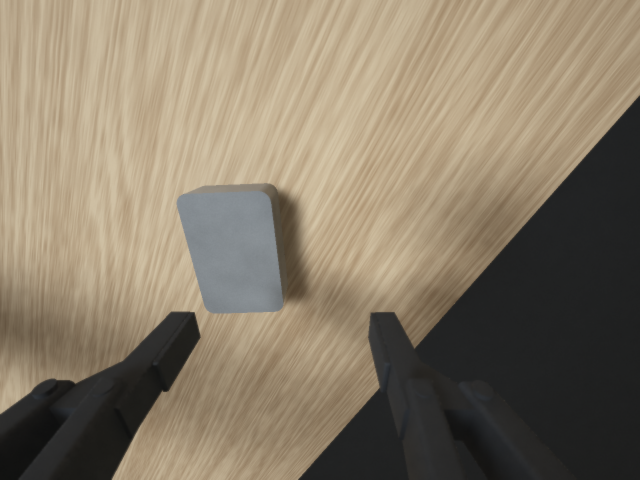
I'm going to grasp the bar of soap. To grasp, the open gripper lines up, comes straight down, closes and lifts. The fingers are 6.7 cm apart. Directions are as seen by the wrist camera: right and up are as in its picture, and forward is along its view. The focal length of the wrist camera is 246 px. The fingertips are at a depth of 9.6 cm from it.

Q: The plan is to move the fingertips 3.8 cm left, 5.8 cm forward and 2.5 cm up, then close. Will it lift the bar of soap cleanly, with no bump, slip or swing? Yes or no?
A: Yes
